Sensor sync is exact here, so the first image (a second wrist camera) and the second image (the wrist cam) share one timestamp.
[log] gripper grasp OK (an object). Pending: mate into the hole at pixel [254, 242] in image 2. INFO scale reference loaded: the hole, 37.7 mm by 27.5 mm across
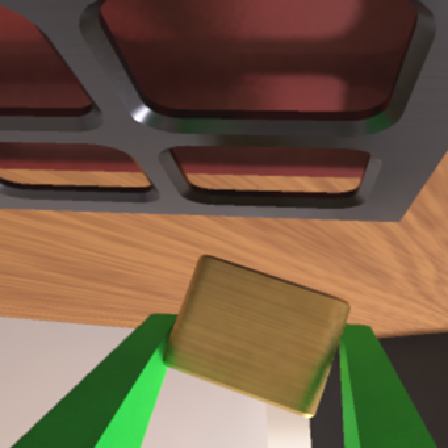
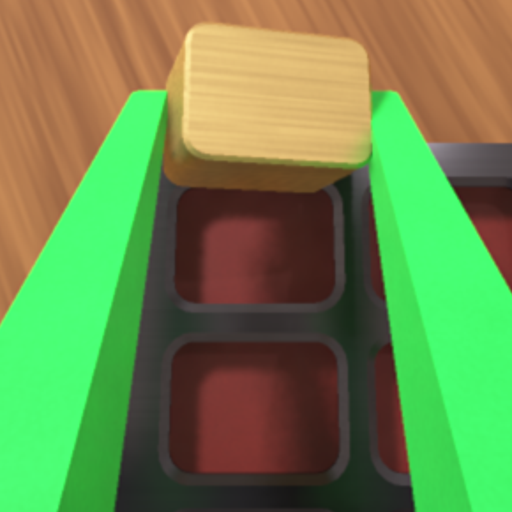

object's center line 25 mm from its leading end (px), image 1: (241, 382)
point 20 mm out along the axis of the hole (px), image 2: (253, 233)
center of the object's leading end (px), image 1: (276, 285)
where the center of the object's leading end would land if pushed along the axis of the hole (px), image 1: (280, 216)
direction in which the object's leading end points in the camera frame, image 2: [-0.27, 0.27, 0.92]
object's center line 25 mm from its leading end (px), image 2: (280, 96)
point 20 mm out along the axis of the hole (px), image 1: (263, 277)
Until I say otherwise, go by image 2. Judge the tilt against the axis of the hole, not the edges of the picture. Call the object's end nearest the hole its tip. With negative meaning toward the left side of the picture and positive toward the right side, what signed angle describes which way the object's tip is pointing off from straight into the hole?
-16°
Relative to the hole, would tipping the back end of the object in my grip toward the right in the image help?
No
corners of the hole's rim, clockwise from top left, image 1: (162, 149), (374, 154), (355, 206), (192, 201)
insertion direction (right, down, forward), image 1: [0.07, -0.99, 0.12]
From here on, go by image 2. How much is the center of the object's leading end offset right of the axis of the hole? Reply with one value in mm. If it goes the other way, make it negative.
-1.6
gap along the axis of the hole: 17.3 mm
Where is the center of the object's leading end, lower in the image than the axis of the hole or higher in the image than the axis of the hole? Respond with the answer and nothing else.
higher
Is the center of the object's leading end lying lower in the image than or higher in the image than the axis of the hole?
higher
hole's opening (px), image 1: (269, 181)
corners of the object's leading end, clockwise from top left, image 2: (170, 71), (319, 85), (322, 190), (165, 182)
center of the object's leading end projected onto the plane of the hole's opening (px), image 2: (248, 149)
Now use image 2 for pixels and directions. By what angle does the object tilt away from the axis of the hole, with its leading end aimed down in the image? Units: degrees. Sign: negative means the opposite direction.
1
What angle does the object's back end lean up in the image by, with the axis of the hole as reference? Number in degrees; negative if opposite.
1
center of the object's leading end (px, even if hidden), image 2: (246, 131)
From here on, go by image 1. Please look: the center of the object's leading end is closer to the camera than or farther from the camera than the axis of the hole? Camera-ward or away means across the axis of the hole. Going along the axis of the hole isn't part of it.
farther
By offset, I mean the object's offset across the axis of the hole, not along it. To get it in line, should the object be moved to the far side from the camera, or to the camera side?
To the camera side, 22.3 mm.
